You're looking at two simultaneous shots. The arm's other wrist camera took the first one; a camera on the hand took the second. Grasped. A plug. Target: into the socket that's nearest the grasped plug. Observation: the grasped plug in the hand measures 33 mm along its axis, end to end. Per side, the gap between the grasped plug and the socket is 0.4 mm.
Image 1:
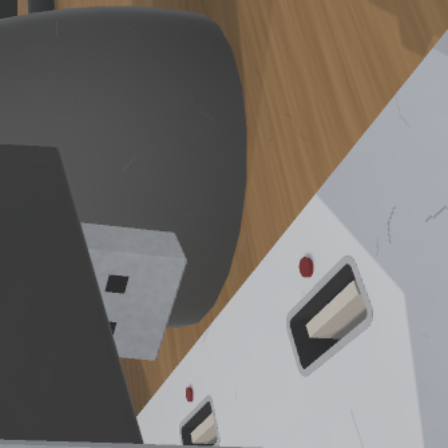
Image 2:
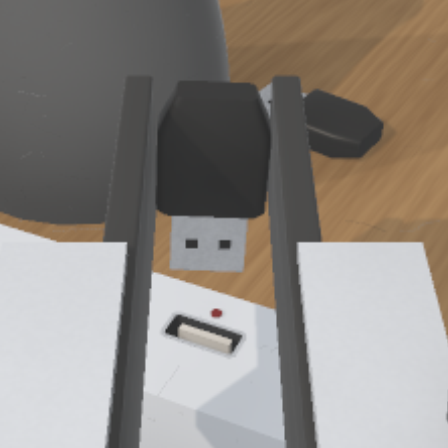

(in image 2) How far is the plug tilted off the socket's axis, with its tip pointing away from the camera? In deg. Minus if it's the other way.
-1
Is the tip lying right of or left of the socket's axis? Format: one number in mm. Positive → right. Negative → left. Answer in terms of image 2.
0.6
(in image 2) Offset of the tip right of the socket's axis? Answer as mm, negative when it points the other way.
0.6
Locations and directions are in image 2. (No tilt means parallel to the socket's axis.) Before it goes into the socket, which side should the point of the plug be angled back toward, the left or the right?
It should be angled back toward the right.
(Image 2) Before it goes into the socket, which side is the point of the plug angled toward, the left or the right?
It's angled toward the left.
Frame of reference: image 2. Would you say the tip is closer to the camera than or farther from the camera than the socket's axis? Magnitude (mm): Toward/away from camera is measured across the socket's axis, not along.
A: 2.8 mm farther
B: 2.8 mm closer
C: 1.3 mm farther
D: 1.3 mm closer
C
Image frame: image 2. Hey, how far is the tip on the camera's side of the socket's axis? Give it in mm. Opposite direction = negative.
-1.3
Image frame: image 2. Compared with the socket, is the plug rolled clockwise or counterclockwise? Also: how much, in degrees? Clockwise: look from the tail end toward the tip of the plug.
counterclockwise, 25°
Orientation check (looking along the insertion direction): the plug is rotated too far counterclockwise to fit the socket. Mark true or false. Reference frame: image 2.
True
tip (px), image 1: [166, 297]
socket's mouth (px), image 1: [324, 318]
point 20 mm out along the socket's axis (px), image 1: [114, 309]
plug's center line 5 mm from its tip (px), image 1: [114, 292]
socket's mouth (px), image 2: [203, 334]
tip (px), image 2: [206, 262]
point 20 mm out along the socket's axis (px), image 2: [203, 244]
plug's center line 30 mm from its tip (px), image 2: [216, 105]
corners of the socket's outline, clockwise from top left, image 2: [176, 313], [243, 335], [231, 355], [163, 333]
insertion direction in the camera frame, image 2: [0.00, 0.82, 0.57]
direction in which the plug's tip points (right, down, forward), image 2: [-0.05, 0.84, 0.55]
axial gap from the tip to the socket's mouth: 14.9 mm
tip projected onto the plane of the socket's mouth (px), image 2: [206, 328]
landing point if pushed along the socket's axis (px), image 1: [320, 304]
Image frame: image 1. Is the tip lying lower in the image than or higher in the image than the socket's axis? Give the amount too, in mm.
higher, 1.3 mm
